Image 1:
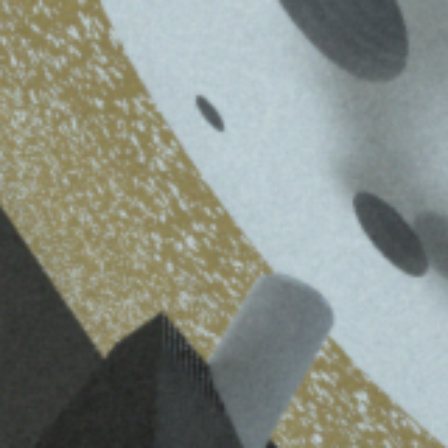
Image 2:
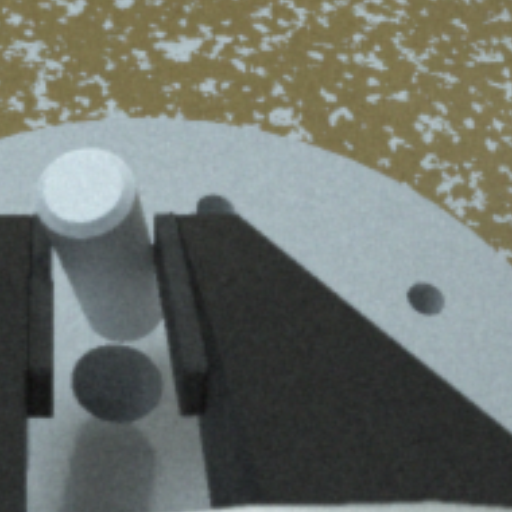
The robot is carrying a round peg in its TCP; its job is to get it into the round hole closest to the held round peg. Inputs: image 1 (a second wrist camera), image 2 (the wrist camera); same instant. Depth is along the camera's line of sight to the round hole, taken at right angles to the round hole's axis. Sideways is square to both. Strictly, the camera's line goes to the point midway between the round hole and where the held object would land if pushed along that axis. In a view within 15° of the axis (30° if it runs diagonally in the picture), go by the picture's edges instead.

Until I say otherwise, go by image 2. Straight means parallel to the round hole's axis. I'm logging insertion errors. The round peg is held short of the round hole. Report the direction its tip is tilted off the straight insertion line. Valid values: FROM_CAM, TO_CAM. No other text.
FROM_CAM
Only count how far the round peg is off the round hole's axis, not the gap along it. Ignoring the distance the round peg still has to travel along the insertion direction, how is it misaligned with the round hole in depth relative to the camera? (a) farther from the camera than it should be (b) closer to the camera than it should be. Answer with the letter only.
a
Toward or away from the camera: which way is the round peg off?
Away from the camera
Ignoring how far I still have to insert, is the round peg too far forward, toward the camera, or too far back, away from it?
It's too far back.
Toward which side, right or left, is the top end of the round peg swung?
left
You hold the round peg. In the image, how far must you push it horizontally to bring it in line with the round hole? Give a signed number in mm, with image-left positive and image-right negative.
-1.6 mm
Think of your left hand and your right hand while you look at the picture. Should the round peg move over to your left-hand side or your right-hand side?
It should move over to the right-hand side.
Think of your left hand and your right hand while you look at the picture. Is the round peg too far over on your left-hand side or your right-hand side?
It's too far over on the left-hand side.
